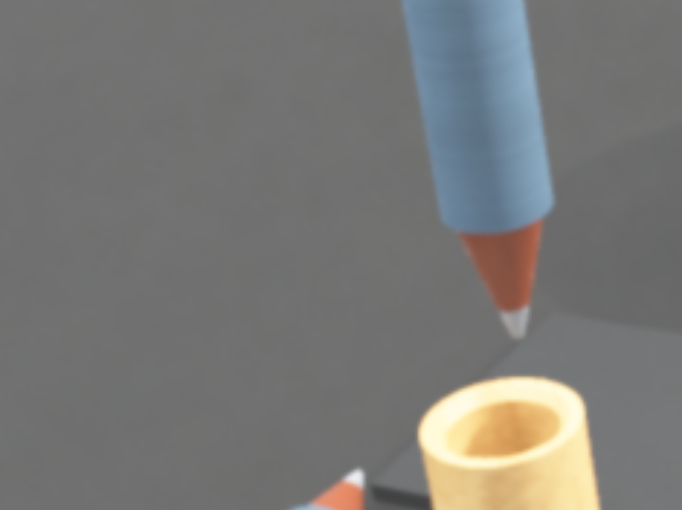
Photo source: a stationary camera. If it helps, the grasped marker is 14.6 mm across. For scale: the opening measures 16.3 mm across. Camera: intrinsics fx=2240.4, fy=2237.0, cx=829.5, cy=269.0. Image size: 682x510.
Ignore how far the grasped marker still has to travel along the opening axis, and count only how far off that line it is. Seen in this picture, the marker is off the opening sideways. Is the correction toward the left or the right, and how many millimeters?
Toward the left, 4 mm
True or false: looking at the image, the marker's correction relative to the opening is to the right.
False
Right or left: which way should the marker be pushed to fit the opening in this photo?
It should be pushed to the left.
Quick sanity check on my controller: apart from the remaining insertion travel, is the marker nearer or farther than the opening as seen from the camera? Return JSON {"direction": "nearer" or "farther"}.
{"direction": "nearer"}
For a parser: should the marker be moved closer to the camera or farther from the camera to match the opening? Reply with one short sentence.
It should be moved farther from the camera.
